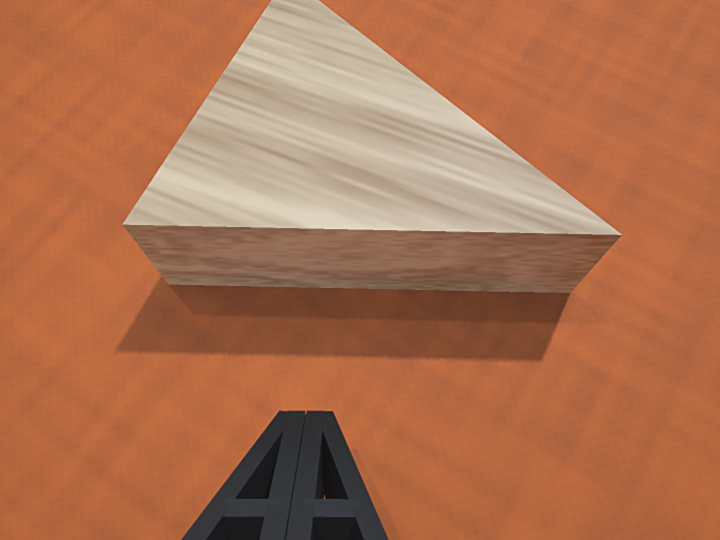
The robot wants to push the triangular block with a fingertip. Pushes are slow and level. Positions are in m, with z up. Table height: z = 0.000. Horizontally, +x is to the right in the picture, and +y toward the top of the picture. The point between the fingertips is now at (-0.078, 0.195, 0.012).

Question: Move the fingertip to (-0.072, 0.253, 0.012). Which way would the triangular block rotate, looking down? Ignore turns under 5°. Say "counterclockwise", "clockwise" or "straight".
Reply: straight
